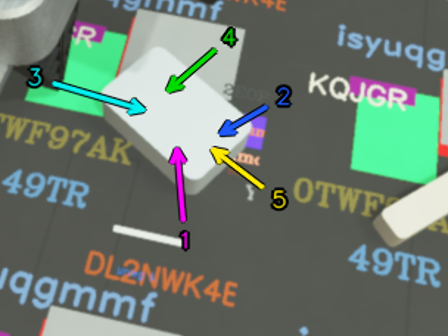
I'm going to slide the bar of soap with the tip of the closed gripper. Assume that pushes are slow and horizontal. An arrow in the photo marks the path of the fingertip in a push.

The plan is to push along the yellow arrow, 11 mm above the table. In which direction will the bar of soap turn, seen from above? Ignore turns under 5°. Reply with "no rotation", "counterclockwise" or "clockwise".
no rotation
